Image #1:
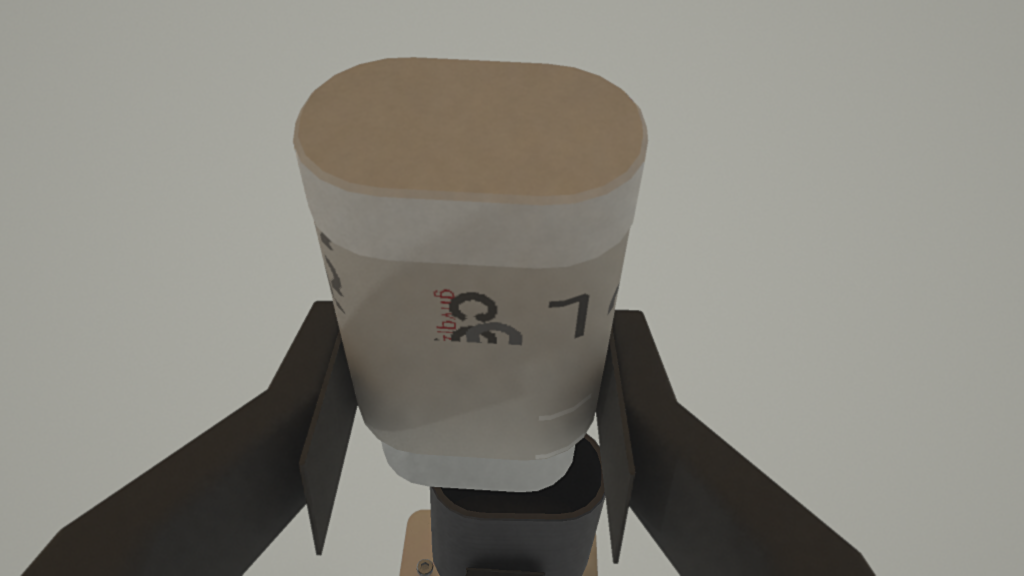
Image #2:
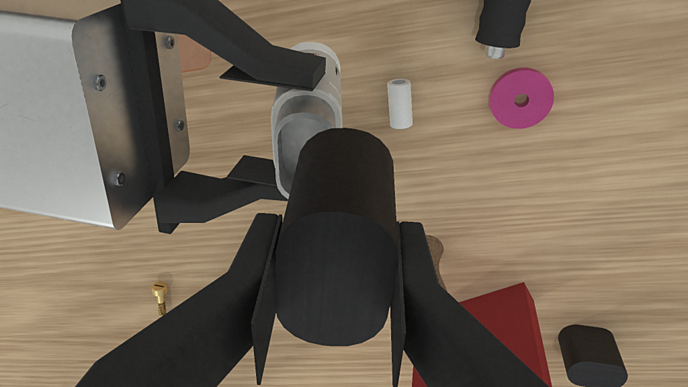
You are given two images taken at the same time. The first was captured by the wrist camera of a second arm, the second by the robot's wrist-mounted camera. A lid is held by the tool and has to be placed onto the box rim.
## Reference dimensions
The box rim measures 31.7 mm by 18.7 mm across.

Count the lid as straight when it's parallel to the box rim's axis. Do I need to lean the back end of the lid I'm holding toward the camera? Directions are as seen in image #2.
Yes.
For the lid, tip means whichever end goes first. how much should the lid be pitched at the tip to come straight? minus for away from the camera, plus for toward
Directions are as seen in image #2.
-2°
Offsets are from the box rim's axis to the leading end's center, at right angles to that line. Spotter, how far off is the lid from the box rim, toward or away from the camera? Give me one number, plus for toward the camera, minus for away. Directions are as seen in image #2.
+7 mm
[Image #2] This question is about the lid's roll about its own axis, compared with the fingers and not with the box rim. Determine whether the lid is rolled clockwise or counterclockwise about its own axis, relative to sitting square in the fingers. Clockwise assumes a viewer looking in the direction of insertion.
clockwise
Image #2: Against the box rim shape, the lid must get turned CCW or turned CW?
CCW
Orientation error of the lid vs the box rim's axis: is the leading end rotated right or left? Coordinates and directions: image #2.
right
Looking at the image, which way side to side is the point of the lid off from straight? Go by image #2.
Right
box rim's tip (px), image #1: (479, 437)
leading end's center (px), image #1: (519, 467)
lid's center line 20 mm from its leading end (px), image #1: (513, 516)
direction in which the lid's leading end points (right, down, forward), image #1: [0.05, -0.71, -0.71]
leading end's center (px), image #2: (342, 192)
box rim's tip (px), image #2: (305, 160)
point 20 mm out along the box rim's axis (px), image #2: (302, 195)
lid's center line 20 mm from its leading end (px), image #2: (338, 242)
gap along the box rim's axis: 29 mm
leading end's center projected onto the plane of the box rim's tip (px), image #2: (340, 140)
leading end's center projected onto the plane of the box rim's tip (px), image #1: (523, 385)
